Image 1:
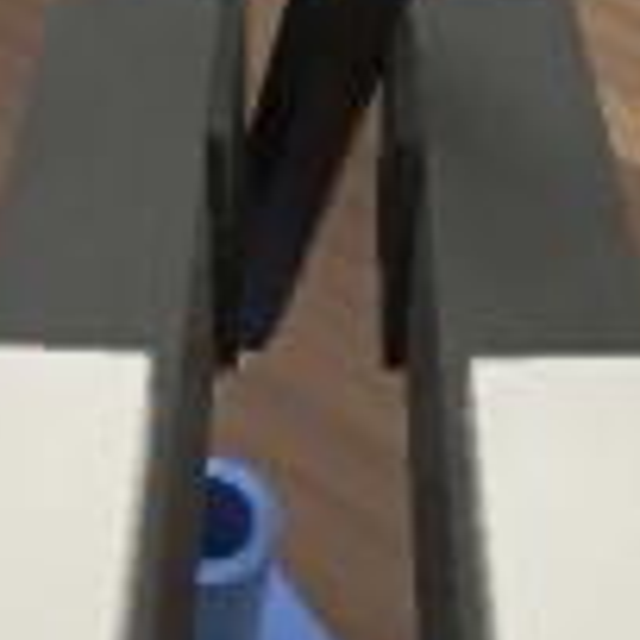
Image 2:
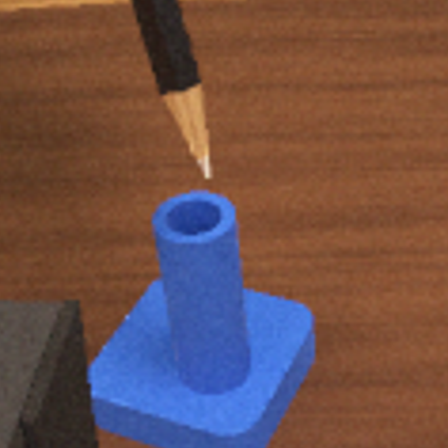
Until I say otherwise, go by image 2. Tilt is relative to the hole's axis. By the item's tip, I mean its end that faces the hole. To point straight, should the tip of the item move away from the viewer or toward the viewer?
away
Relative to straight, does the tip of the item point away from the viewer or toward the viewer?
toward
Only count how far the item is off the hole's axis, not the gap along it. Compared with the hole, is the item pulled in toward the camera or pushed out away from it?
Pulled in
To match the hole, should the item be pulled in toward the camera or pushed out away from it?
Pushed out
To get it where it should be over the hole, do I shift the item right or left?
left
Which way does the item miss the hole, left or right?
right
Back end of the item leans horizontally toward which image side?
Left
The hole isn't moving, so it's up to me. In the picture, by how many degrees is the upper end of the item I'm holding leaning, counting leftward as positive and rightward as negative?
9.1°
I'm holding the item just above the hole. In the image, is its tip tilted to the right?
Yes
